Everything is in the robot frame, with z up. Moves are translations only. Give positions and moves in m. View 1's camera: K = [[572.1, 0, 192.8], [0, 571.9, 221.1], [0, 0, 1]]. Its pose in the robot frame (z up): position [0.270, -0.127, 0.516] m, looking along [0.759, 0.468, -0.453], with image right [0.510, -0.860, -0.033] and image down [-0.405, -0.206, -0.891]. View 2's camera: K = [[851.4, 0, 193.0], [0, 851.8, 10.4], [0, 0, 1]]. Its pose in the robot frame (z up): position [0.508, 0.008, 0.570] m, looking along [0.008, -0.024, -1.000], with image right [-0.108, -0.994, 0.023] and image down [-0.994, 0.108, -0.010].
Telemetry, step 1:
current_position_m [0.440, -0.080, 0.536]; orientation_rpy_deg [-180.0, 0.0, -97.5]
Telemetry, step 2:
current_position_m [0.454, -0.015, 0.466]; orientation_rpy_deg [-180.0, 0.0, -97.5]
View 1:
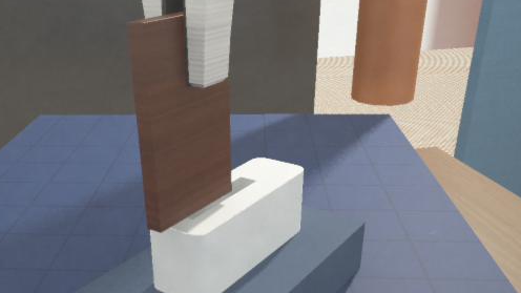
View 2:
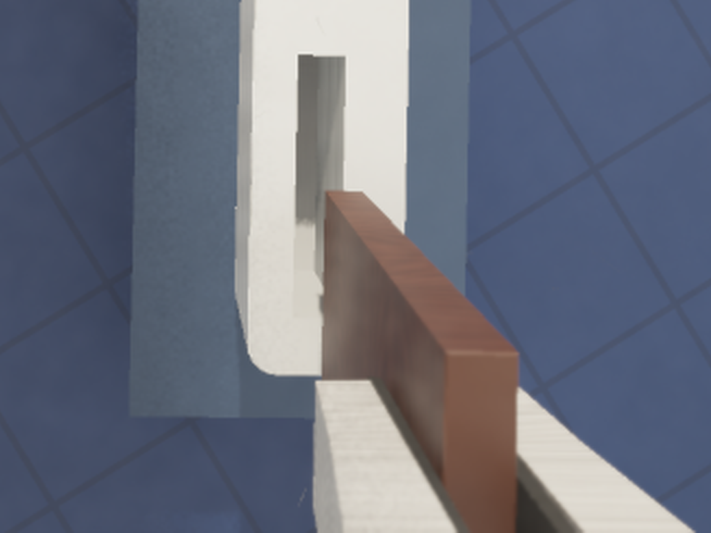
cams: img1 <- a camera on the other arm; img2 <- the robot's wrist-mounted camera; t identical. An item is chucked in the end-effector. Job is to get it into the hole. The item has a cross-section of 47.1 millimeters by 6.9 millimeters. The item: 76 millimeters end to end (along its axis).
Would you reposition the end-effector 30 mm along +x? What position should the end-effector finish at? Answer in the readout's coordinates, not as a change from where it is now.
[0.484, -0.015, 0.466]
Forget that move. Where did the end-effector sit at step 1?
[0.440, -0.080, 0.536]
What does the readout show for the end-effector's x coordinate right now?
0.454 m
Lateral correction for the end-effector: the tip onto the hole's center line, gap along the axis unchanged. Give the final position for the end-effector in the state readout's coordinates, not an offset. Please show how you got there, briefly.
Now at [0.454, -0.015, 0.466]
Move by [0.024, 0.001, 0.000]
x: 0.454 + 0.024 = 0.478
y: -0.015 + 0.001 = -0.014
z: 0.466 + 0.000 = 0.466
So: [0.478, -0.014, 0.466]
